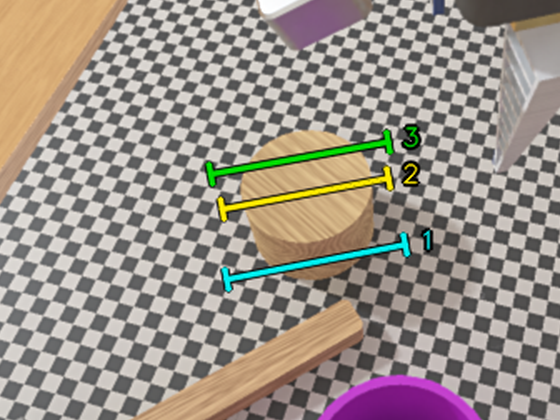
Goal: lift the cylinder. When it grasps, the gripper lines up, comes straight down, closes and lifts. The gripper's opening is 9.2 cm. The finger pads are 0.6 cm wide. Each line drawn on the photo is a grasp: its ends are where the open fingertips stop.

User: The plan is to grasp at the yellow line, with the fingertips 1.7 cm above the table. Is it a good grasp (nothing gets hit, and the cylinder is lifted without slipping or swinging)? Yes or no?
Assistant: Yes
